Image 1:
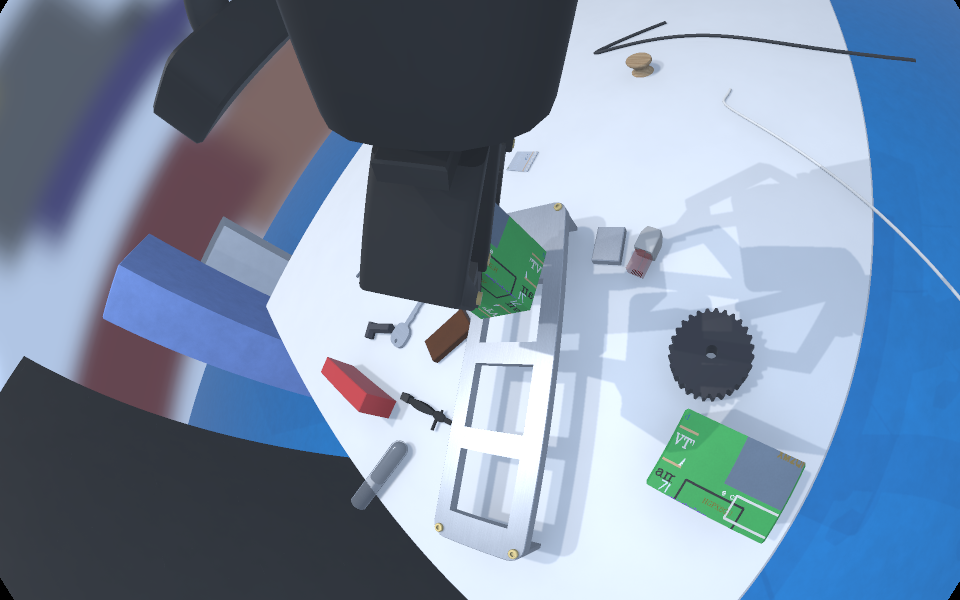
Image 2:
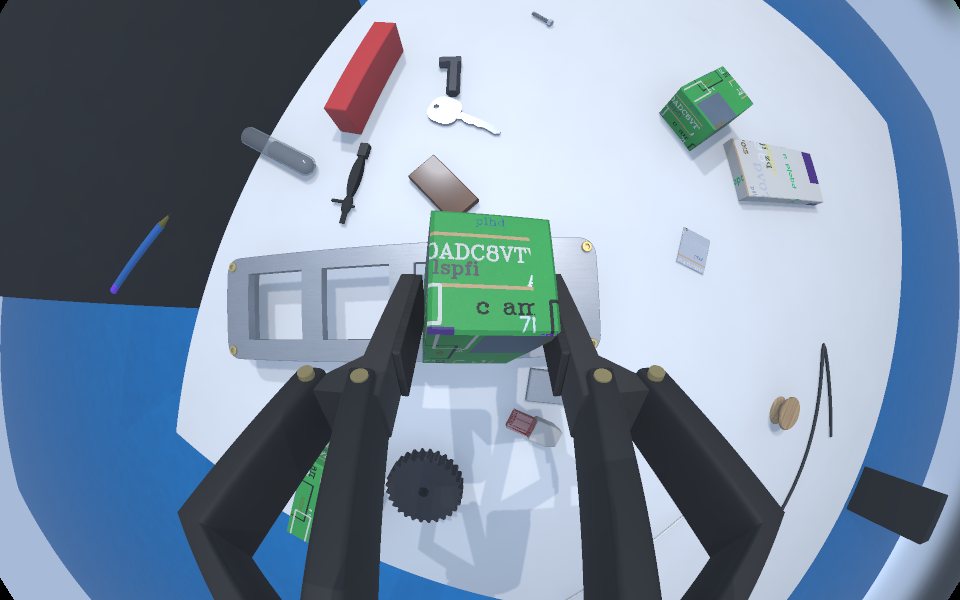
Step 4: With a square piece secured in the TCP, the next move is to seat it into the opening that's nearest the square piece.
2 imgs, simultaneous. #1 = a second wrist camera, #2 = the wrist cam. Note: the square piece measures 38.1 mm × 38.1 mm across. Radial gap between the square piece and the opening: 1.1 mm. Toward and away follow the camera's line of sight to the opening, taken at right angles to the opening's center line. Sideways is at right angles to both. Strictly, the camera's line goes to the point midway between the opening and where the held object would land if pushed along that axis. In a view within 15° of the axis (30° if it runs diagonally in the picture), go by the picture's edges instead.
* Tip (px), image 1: (514, 287)
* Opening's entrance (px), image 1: (510, 311)
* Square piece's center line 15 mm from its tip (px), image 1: (496, 272)
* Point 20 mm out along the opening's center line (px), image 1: (493, 298)
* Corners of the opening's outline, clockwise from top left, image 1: (489, 284), (543, 278), (536, 341), (479, 342)
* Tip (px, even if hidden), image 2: (464, 322)
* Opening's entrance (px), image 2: (452, 298)
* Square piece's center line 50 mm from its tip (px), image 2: (485, 286)
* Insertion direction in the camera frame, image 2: [0.00, 0.06, 1.00]
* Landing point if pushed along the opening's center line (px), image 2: (465, 322)
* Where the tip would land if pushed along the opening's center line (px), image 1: (529, 299)
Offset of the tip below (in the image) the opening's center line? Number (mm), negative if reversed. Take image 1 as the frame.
-12.5
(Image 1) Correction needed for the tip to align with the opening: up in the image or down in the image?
Down
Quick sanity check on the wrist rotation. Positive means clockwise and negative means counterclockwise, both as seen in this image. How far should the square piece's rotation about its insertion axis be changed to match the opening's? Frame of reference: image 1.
-2°
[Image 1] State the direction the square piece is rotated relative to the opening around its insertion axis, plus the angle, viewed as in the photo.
clockwise, 2°
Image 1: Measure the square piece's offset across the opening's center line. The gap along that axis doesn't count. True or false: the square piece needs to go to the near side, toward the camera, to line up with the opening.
False
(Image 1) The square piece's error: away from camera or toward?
Toward the camera.
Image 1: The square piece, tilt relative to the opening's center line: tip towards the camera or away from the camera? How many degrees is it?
Towards, 18°
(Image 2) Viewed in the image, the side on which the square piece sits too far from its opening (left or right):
Right
